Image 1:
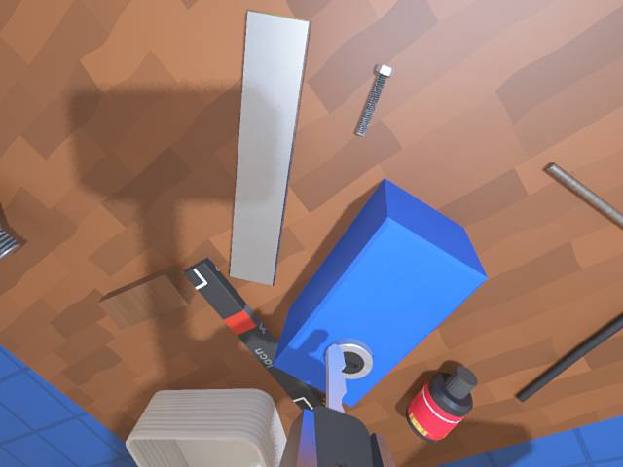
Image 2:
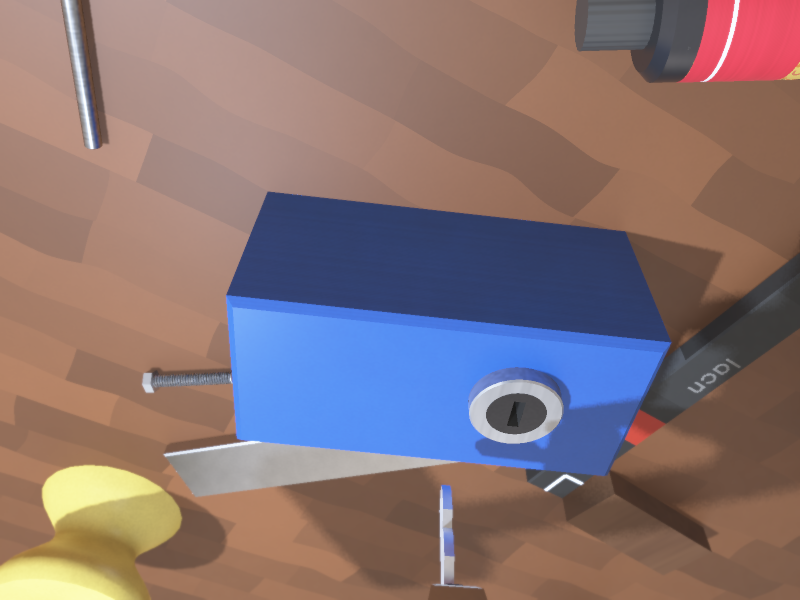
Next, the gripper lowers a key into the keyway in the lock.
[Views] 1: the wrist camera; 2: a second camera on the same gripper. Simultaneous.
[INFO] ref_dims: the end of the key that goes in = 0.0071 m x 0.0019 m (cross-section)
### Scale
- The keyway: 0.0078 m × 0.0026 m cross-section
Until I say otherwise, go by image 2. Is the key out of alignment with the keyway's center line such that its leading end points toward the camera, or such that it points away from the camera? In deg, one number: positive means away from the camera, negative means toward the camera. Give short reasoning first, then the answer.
If it were straight, the key would be seen about 54° from end-on
It's seen about 47° from end-on
Its back end leans 54 - 47 = 7° toward the camera, so its leading end points away from the camera
=> 7
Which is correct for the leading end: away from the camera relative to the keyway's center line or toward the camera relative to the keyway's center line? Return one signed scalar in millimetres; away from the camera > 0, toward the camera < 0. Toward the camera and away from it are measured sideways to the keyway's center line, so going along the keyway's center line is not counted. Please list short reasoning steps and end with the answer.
Image 2: leading end at (445, 488), keyway at (516, 414)
Image 1: leading end at (335, 346), keyway at (348, 362)
Let g be the gap along the axis, d the offset away from image 2's camera, and s the offset to the right in image 2
s ≈ -16.3 mm
In image 2 it looks 14.3 mm out along the axis: 0.75 g + 0.66 d + 0.05 s = 14.3
In image 1 it looks -5.5 mm across the axis (right is positive): -0.96 d - 0.29 s = -5.5
Solving: g = 10.8 mm, d = 10.7 mm
=> 10.7
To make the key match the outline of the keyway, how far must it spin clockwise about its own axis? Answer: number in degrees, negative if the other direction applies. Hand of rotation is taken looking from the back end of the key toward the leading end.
3
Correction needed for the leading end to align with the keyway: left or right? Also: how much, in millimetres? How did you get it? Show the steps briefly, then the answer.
Leading end at (445, 488), keyway at (516, 414)
Gap along the axis ≈ 10.7 mm
Pushed straight in, it lands at (444, 449)
Its miss has a component of 73.6 px left
Scale that way ≈ 4.51 px/mm
Offset = 73.6 / 4.51 = 16.3 mm
=> Right, 16.3 mm
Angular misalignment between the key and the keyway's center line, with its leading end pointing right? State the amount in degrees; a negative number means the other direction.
-1
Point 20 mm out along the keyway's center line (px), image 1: (346, 402)
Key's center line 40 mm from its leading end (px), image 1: (338, 451)
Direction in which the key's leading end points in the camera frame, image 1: [0.03, -0.52, 0.85]
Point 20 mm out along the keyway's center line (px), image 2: (526, 492)
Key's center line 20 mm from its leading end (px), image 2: (447, 568)
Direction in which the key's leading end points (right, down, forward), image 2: [0.03, -0.52, 0.85]
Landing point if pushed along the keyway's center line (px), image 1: (337, 327)
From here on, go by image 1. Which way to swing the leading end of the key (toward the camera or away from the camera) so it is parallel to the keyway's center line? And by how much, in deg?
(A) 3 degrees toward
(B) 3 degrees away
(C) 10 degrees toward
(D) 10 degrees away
B
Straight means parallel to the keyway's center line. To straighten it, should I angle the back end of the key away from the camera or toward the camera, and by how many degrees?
Toward the camera, 3 degrees
